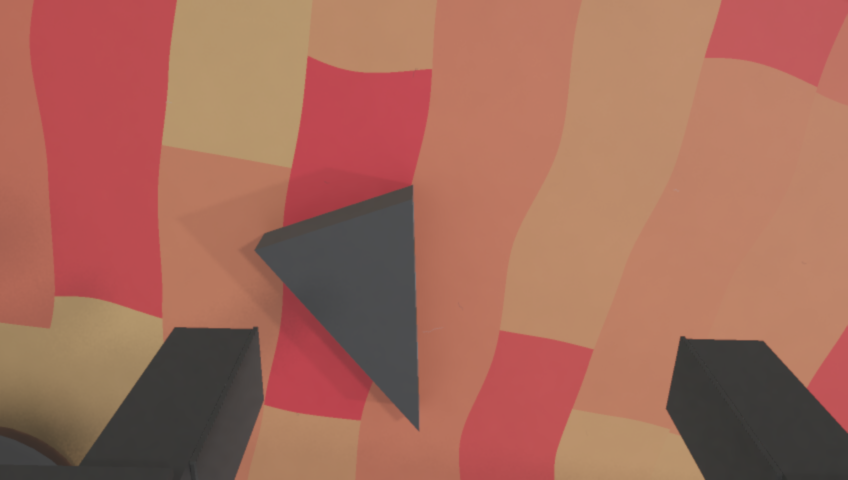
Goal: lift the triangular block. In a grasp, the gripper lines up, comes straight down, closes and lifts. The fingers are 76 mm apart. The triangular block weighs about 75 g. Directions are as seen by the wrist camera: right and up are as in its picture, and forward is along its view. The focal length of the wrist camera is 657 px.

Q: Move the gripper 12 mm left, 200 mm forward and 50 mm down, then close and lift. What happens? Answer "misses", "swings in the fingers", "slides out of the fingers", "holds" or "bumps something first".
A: holds

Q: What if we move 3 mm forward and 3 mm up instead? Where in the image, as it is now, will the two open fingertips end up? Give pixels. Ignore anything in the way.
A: [265, 343] and [666, 352]

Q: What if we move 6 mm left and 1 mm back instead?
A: [226, 365] and [642, 374]

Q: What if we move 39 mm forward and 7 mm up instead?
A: [301, 302] and [611, 309]
